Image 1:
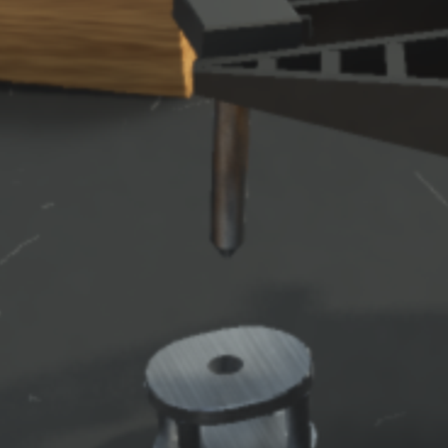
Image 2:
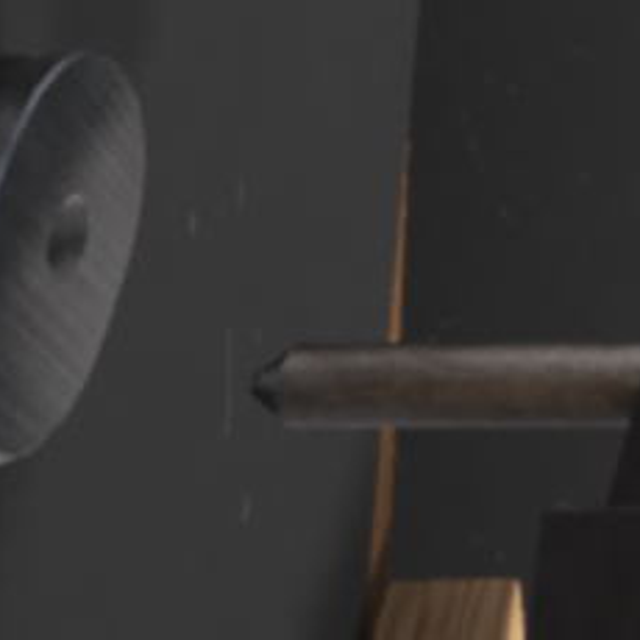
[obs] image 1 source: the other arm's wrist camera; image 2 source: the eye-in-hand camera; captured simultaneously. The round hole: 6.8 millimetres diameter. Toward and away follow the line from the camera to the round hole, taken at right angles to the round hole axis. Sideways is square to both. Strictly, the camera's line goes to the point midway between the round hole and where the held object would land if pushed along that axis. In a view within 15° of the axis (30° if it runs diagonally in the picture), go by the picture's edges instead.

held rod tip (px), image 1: (226, 256)
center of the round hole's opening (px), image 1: (225, 364)
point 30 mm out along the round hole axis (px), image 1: (213, 220)
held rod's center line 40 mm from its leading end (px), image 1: (234, 64)
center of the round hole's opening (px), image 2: (68, 237)
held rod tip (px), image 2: (254, 385)
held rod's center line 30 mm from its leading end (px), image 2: (572, 383)
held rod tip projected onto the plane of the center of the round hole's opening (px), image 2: (111, 389)
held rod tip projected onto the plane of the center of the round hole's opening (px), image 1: (231, 314)
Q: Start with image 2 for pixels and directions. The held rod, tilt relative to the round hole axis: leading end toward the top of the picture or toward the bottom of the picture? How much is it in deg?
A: up, 1°
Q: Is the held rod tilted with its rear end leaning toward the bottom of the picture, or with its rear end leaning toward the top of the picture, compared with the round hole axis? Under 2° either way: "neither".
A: neither
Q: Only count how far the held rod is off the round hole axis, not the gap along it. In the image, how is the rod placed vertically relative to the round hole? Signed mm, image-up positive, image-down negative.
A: -12.1 mm
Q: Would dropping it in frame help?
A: No
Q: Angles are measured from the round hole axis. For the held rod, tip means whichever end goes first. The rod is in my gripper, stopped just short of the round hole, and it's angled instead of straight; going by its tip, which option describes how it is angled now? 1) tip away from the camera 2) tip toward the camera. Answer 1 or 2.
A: 1
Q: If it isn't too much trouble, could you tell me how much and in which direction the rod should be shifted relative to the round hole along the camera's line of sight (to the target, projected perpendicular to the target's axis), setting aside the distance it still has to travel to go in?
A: 13.4 mm toward the camera
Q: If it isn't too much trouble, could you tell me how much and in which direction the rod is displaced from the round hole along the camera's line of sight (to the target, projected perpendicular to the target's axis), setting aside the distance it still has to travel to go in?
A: 13.4 mm away from the camera
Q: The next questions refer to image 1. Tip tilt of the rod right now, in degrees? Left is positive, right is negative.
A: +6°
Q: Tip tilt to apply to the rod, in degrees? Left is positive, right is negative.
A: -6°
